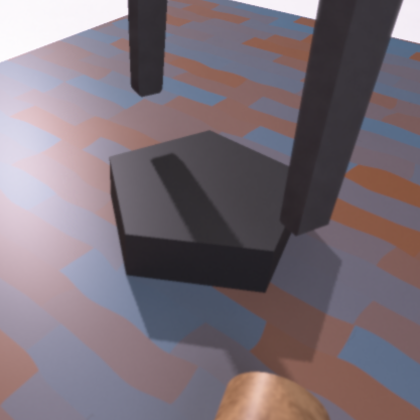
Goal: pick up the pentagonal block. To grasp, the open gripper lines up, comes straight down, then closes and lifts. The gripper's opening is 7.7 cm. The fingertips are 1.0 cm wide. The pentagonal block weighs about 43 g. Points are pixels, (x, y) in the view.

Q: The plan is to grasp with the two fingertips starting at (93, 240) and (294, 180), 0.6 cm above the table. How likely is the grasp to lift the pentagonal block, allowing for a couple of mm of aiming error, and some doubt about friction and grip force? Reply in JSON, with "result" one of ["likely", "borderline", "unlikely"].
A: {"result": "likely"}
